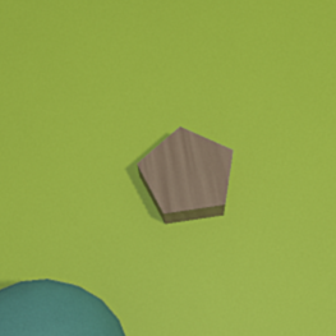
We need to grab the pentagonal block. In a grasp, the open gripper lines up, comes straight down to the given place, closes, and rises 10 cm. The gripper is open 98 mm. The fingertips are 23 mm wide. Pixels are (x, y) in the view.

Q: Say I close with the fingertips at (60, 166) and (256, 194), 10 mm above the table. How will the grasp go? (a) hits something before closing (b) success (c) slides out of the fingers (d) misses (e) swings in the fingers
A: b
